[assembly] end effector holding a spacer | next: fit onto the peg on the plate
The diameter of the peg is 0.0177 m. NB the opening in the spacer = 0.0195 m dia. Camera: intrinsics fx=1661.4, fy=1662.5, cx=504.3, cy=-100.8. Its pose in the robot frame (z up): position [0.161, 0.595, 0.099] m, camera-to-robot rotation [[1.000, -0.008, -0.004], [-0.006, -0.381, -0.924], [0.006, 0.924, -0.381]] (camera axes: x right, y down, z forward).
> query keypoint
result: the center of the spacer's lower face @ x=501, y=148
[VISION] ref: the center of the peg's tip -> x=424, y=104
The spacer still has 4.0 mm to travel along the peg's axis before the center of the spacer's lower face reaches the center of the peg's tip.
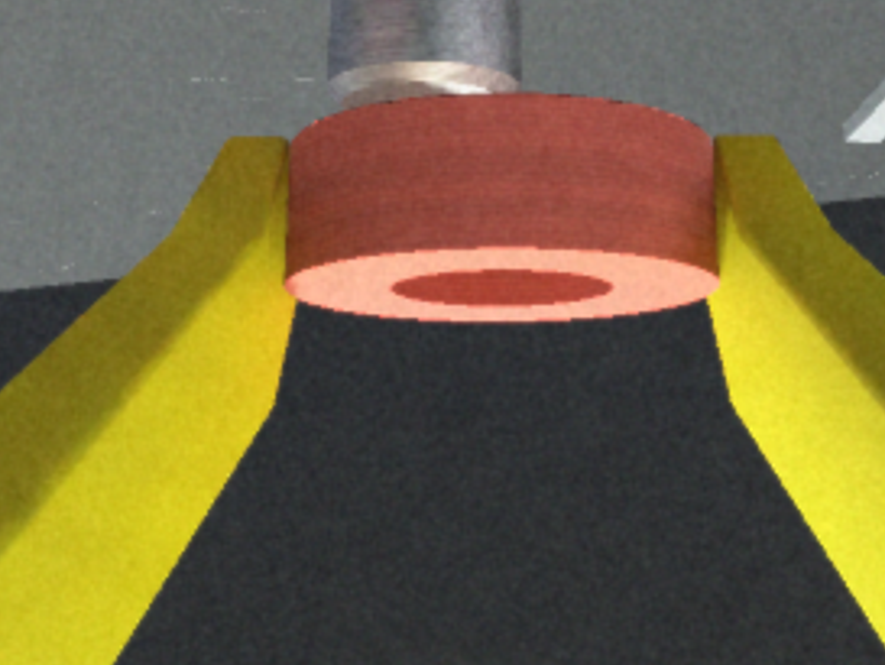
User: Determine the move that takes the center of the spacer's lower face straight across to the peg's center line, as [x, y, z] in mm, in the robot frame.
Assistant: [-7.0, 0.6, 0.0]

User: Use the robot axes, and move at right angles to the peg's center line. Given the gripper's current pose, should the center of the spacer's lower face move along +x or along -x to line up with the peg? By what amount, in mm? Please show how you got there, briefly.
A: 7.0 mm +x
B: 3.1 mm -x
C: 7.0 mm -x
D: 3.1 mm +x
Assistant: Move right ≈ -7.0 mm, along [1.00, -0.03, 0.00]
Move to the far side ≈ -0.4 mm, along [-0.03, -1.00, 0.00]
x: -7.0 × 1.0 + -0.4 × -0.03 = -7.0 mm
So: C

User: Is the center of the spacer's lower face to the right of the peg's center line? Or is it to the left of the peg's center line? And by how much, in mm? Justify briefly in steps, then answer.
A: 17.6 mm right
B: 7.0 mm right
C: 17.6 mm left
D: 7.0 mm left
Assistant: Leading end at x=501, y=148, peg at x=424, y=104
Gap along the axis ≈ 4.0 mm
Pushed straight on, it lands at x=501, y=105
Its miss has a component of 77.1 px right
Scale that way ≈ 11.03 px/mm
Offset = 77.1 / 11.03 = 7.0 mm
So: B

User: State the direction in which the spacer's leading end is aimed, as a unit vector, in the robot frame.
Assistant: [0.00, 0.00, -1.00]

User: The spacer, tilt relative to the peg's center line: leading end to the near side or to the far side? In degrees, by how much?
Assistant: 0°

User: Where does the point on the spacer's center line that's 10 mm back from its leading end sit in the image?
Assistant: x=501, y=260

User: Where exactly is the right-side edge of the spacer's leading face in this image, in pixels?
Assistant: x=709, y=148

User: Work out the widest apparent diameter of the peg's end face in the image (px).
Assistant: 163 px

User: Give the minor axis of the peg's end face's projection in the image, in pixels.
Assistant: 44 px

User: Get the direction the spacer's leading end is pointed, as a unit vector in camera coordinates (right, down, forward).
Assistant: [-0.01, -0.92, 0.38]

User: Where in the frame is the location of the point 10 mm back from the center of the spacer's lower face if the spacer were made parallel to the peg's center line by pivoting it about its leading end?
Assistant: x=501, y=260

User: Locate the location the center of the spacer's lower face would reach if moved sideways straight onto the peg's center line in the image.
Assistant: x=423, y=147
